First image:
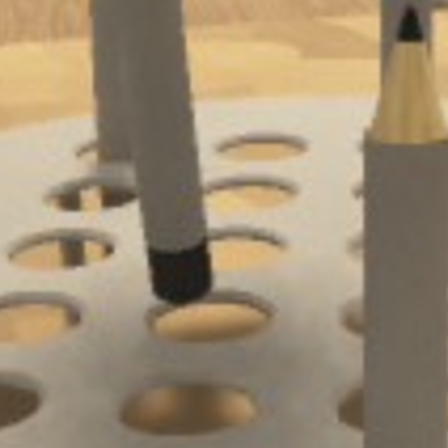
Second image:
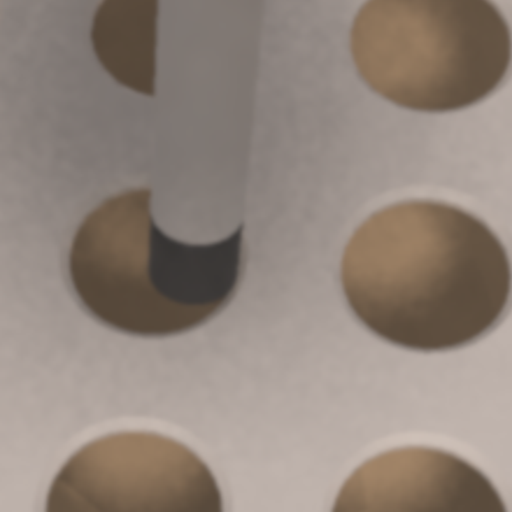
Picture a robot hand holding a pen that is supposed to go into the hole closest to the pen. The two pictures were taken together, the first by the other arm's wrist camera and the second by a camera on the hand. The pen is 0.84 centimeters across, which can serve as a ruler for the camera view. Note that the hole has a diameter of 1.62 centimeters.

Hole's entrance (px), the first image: [210, 314]
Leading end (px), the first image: [183, 291]
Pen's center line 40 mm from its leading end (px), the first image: [148, 21]
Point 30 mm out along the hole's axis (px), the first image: [201, 96]
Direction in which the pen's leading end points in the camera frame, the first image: [0.00, 0.75, 0.66]
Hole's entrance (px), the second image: [153, 253]
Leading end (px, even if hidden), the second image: [192, 277]
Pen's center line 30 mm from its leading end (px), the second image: [209, 27]
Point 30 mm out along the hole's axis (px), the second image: [144, 67]
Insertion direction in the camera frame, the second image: [0.01, 0.34, 0.94]
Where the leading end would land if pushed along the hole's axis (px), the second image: [192, 287]
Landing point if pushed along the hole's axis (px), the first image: [184, 304]

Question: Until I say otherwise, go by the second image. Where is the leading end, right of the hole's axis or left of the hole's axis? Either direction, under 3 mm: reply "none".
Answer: Right

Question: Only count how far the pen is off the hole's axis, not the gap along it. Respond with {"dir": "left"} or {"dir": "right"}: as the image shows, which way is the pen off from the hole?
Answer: {"dir": "right"}

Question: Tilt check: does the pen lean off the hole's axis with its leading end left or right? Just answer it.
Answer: Left

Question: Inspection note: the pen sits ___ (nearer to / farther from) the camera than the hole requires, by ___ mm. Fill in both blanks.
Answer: Nearer to, 3.8 mm

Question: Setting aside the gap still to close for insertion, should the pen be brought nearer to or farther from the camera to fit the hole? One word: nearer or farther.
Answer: farther

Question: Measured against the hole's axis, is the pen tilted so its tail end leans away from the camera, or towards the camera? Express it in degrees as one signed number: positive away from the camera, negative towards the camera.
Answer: 13

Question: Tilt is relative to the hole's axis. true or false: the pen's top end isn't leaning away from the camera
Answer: false

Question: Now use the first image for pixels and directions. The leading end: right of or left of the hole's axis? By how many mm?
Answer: Left, 3.4 mm

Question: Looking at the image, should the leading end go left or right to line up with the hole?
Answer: Right

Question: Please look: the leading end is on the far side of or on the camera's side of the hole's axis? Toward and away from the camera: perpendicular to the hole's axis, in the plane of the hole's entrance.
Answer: Far side

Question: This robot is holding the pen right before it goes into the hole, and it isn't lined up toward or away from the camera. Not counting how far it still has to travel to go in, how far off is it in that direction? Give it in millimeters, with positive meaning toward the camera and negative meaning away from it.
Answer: -4.0 mm
